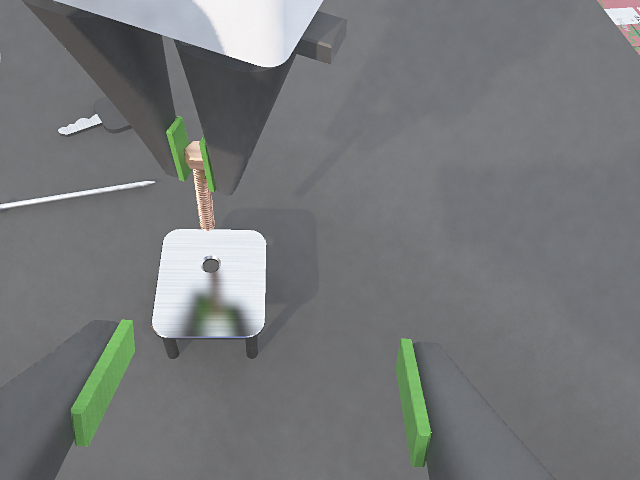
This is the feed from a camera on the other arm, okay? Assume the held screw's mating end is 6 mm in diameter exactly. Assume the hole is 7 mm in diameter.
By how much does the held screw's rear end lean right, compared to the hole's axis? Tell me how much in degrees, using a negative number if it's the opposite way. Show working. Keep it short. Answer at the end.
Tip at (207,225)
30 mm back along its center line: (201,176)
If it were straight, that would be at (200,177)
The difference has a component of 0.8 px right
At about 2.76 px/mm, that's 0.8 / 2.76 = 0.3 mm
Its rear end leans asin(0.3 / 30) = 1° that way, so its tip points left
Answer: 1

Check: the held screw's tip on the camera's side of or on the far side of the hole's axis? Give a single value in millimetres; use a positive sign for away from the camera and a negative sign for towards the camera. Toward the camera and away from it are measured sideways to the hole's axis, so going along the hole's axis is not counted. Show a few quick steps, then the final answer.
Tip at (207,225), hole at (210,264)
Gap along the axis ≈ 16.6 mm
Pushed straight in, it lands at (210,248)
Its miss has a component of 15.3 px away from the camera
Scale that way ≈ 1.93 px/mm
Offset = 15.3 / 1.93 = 7.9 mm
Answer: 7.9

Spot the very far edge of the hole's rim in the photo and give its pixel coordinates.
(209,257)

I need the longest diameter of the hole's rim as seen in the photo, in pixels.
17 px

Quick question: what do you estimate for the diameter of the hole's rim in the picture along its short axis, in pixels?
14 px

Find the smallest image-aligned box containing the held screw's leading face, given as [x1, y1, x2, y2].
[200, 220, 214, 231]

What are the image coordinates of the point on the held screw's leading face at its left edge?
(200,226)

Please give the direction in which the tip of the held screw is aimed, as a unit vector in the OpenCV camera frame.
[-0.09, 0.59, 0.81]

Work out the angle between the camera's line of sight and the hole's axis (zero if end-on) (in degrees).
33°
